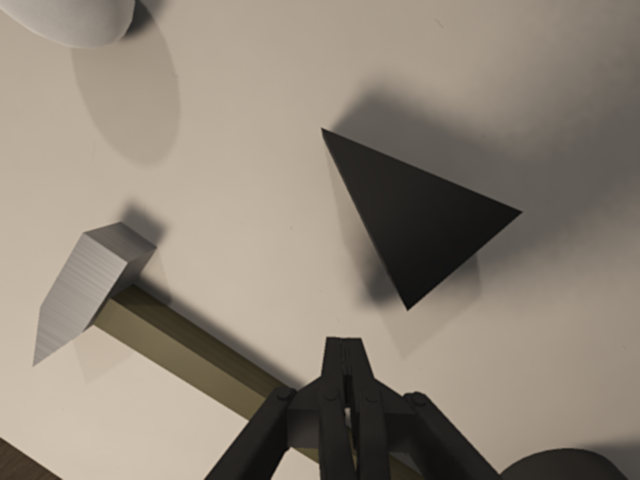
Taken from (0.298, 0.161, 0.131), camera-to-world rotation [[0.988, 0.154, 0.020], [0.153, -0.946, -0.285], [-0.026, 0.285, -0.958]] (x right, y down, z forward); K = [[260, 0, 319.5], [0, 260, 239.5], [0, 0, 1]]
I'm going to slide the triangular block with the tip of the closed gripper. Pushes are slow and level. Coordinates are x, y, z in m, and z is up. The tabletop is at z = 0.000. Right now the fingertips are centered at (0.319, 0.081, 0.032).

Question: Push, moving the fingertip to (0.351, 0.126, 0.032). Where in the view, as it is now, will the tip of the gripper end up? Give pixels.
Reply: (439, 273)

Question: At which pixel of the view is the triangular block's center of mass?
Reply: (404, 213)

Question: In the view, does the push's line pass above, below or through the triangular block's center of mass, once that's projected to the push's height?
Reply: Below it

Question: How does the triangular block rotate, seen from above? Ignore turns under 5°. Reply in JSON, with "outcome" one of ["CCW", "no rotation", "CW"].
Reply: {"outcome": "CCW"}
